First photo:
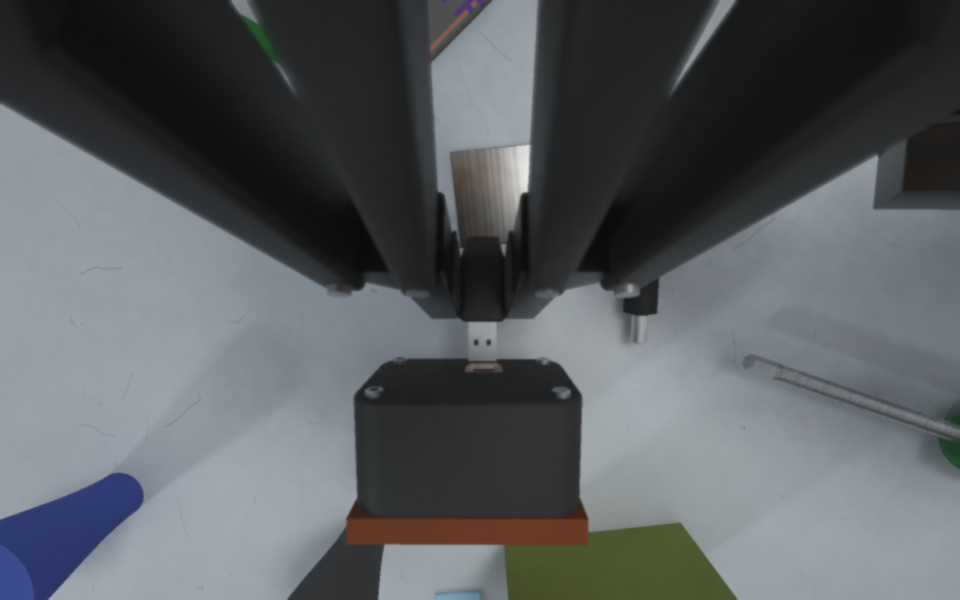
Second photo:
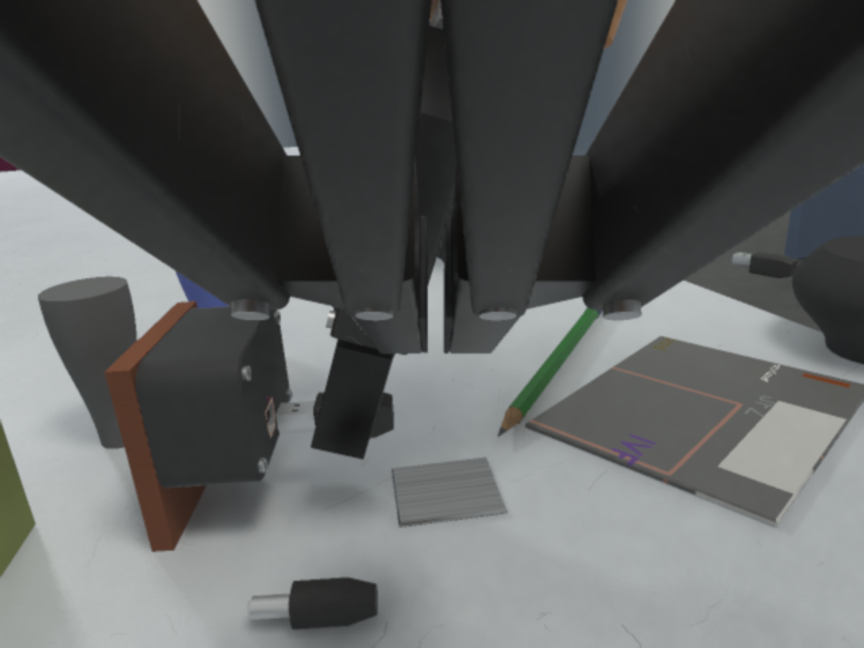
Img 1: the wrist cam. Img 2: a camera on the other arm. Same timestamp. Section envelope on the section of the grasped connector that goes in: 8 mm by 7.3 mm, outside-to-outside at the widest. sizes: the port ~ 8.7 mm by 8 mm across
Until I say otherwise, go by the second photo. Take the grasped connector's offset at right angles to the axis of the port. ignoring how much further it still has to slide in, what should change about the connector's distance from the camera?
make it closer
